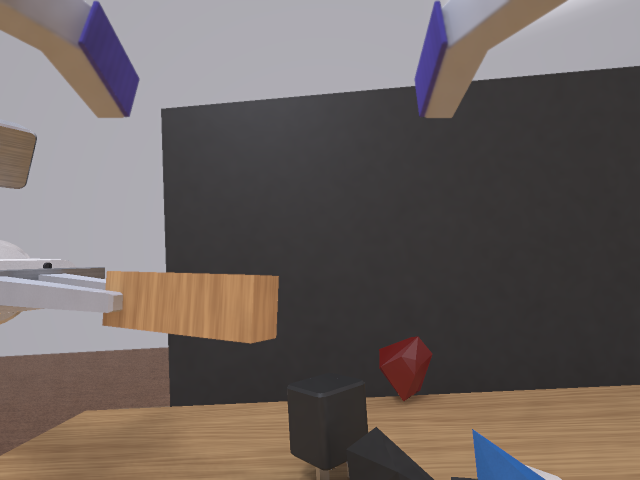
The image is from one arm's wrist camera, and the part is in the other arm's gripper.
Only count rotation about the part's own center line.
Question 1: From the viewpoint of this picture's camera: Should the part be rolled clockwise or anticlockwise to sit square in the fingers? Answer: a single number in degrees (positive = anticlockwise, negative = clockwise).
+4
